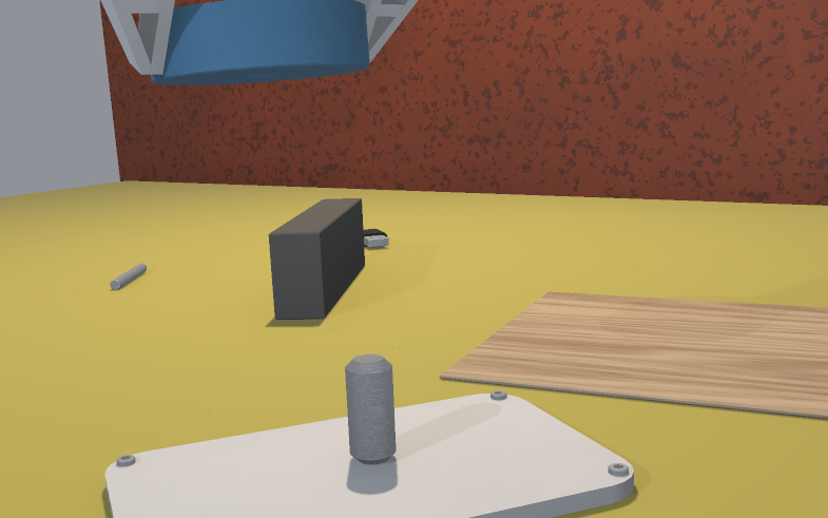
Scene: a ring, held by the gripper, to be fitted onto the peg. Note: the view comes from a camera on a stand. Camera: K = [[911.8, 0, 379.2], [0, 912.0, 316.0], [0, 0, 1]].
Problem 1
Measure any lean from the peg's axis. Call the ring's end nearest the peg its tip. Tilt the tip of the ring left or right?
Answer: Left
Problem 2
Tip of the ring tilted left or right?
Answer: Right
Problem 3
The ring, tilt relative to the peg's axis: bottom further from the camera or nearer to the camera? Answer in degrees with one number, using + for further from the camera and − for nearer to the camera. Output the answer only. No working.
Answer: -3
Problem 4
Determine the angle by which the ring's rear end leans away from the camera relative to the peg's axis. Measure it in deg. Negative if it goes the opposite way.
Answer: +3
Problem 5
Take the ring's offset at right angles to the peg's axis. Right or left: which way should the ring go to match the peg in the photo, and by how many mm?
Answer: Right, 19.1 mm
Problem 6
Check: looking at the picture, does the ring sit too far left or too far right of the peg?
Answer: Too far left
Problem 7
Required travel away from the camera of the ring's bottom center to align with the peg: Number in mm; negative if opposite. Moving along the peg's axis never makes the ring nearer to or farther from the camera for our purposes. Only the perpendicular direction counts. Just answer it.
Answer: +13.9
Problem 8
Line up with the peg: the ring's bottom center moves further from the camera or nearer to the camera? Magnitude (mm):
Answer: 13.9 mm further
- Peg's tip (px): (368, 358)
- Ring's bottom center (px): (262, 75)
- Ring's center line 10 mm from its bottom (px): (257, 24)
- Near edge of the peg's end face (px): (369, 362)
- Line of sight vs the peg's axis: 73 deg
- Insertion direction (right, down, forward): [0.05, 0.97, 0.24]
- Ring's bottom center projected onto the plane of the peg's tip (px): (285, 382)
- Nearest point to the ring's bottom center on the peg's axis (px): (353, 72)
